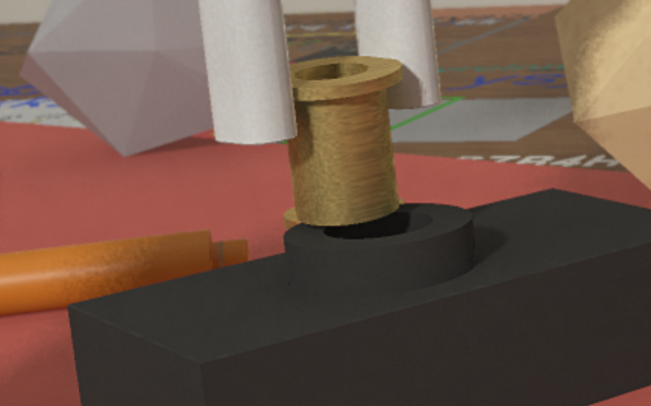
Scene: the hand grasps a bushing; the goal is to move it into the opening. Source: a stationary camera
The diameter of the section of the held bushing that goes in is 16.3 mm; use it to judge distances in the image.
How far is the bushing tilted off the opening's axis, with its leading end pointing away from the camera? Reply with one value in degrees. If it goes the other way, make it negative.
+3

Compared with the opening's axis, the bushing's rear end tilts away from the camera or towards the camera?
towards

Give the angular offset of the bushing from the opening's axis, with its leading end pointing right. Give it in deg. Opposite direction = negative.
0

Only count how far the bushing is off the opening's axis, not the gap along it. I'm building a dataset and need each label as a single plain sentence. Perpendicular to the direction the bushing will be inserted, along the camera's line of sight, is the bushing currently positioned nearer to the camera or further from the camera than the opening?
It is positioned further from the camera.

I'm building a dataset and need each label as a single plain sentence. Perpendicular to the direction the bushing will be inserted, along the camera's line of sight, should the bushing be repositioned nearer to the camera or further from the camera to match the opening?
It should be repositioned nearer to the camera.

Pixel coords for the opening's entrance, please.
[378, 225]

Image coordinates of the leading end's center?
[347, 210]

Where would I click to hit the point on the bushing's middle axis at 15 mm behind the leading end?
[337, 119]

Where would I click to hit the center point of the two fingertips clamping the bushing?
[332, 120]

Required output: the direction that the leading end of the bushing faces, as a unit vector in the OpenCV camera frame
[0.07, 0.97, 0.24]

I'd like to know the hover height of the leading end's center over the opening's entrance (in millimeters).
2

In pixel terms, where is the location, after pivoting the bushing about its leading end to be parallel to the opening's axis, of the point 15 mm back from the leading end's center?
[337, 118]

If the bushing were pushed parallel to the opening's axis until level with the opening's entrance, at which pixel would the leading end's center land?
[349, 221]
